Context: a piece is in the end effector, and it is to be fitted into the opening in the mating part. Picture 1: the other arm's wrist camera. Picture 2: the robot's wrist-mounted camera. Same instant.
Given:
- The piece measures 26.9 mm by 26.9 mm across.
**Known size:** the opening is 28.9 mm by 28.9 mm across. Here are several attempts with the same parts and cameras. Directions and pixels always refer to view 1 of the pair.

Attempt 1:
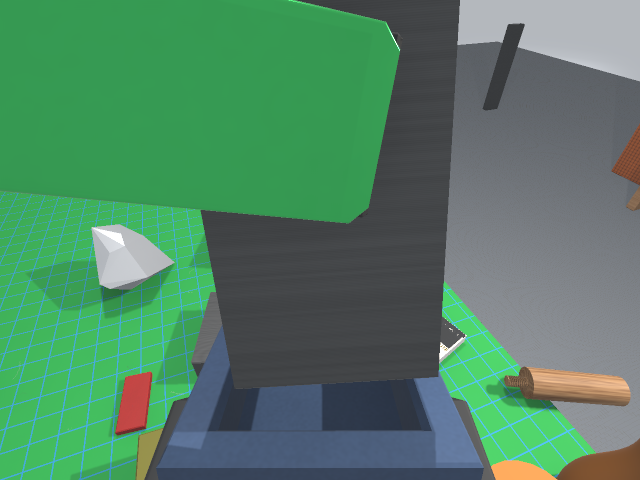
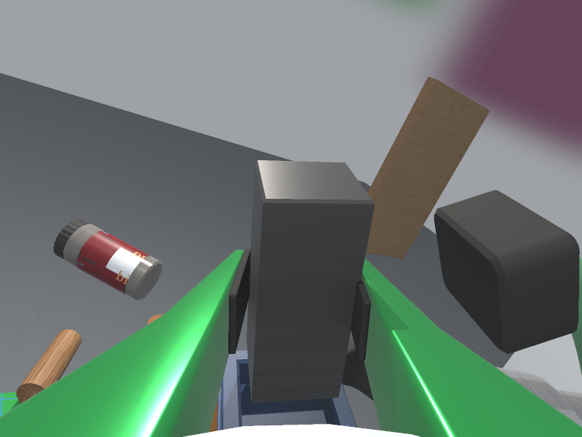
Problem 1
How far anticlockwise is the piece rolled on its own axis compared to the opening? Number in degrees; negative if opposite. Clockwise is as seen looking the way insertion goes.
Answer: 0
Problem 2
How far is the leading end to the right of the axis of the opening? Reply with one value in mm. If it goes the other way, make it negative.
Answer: 2
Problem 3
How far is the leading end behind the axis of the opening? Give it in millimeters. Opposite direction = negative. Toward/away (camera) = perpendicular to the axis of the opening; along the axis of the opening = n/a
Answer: -1
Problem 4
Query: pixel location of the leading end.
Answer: (332, 328)
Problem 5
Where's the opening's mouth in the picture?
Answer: (320, 357)
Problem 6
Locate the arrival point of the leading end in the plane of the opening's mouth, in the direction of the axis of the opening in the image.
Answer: (331, 363)
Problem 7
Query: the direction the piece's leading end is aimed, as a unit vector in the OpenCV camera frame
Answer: [0.07, 0.94, 0.34]

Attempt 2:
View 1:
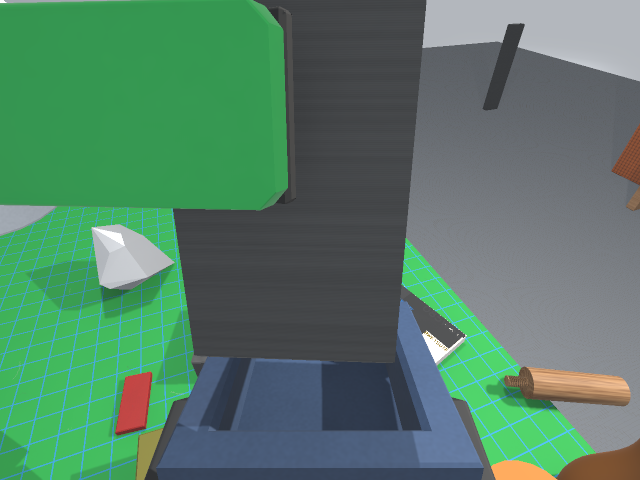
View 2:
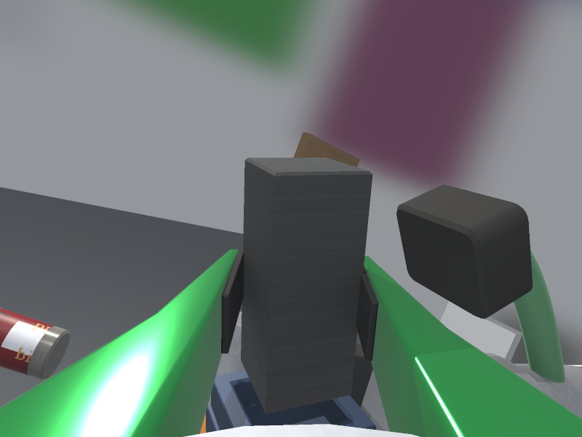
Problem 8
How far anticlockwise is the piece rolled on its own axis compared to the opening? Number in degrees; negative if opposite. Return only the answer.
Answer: -3
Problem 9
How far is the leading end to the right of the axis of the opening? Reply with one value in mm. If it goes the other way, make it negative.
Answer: -3
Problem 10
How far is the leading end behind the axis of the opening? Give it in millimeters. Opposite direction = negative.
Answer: 0
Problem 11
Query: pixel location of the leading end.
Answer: (303, 310)
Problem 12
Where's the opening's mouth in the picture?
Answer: (320, 357)
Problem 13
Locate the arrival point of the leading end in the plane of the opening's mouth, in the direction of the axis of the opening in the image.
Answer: (304, 357)
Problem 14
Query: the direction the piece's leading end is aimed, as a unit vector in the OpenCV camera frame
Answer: [0.00, 0.94, 0.34]

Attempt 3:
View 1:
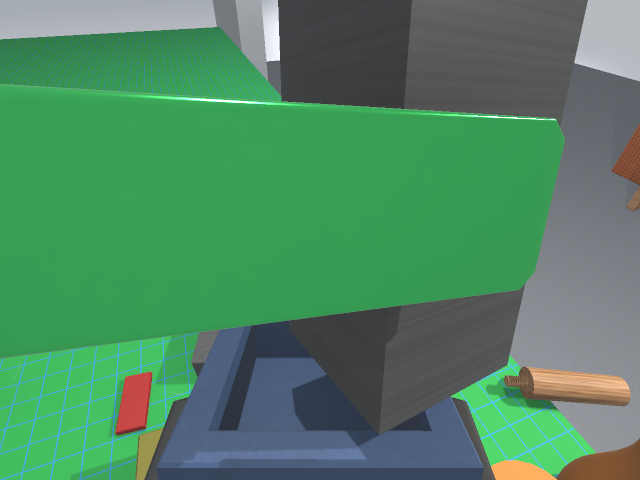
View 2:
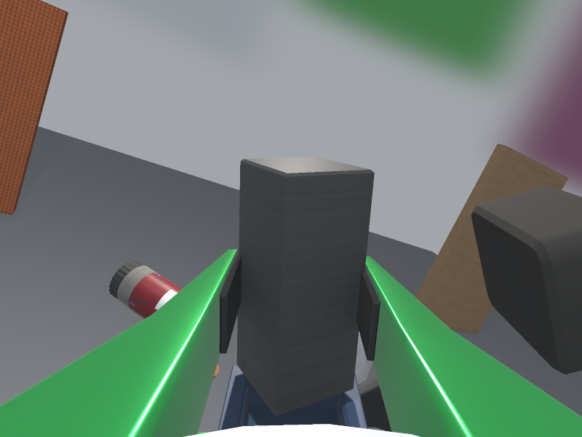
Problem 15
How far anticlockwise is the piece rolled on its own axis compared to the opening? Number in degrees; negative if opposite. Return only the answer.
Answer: 30
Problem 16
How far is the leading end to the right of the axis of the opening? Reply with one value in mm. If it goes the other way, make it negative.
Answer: 12
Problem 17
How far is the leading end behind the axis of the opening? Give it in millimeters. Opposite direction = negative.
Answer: 2
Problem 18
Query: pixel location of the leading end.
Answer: (390, 350)
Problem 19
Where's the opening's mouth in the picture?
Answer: (320, 357)
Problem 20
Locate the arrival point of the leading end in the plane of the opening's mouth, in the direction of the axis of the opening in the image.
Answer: (389, 356)
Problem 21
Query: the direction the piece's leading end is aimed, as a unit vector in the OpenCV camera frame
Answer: [0.00, 0.94, 0.34]

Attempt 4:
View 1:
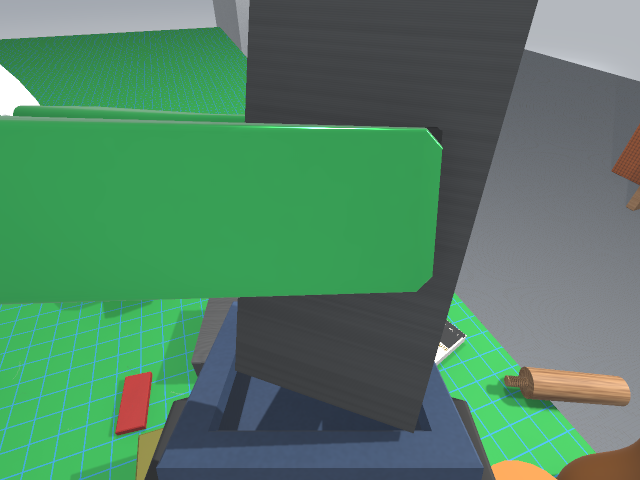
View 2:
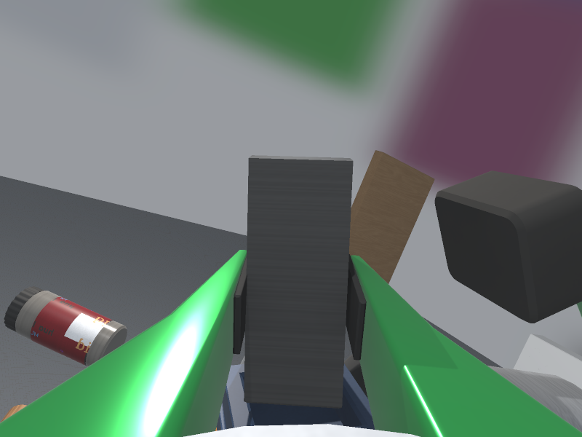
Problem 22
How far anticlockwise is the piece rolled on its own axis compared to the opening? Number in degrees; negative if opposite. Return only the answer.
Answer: -18
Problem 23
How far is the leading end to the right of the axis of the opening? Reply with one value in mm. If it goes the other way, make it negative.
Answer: 4
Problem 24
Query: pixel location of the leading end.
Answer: (341, 349)
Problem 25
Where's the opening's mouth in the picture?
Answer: (320, 357)
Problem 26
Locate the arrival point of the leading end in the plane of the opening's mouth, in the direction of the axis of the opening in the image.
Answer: (341, 357)
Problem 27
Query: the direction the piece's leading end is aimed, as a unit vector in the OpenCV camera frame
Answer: [-0.12, 0.93, 0.35]

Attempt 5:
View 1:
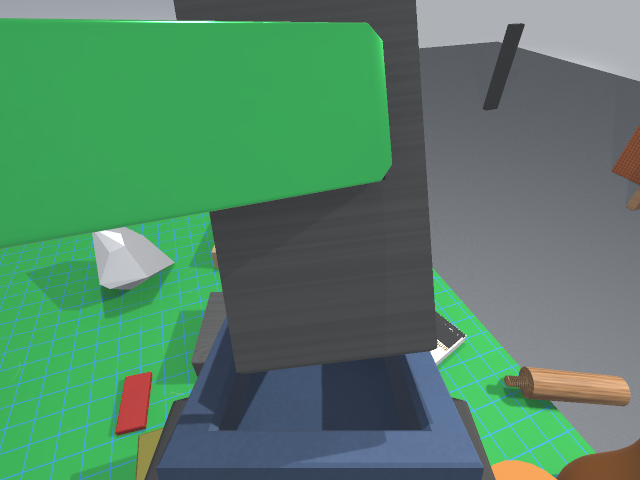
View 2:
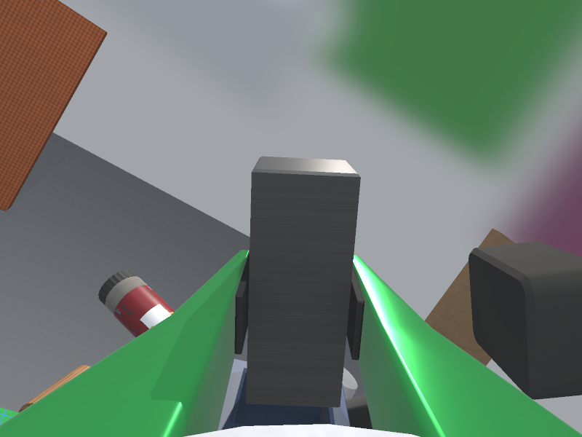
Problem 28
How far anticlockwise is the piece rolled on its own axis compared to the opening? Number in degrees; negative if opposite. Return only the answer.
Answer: 2
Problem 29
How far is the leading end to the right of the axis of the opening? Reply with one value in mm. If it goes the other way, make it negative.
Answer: 2
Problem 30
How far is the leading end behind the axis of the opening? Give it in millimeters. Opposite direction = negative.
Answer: -1
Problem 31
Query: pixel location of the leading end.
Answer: (331, 324)
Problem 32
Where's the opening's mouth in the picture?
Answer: (320, 357)
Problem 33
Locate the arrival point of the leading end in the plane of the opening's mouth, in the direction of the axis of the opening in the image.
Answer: (331, 360)
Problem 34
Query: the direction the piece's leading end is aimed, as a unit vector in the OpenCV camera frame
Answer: [0.11, 0.98, 0.17]
